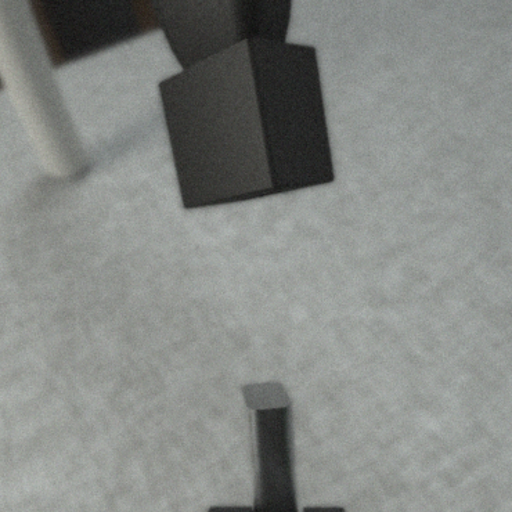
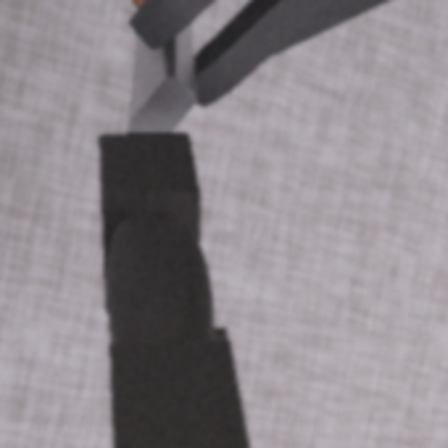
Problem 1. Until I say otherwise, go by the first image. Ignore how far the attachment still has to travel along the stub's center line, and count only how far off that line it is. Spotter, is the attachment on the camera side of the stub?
No
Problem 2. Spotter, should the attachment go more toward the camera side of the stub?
Yes
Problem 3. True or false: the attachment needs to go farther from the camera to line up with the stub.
False
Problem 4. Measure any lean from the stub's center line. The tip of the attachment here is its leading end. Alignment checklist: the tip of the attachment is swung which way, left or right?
right
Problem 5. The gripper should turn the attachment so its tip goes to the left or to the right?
So the tip goes to the left.
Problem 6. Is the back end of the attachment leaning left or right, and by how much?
Left, 7°
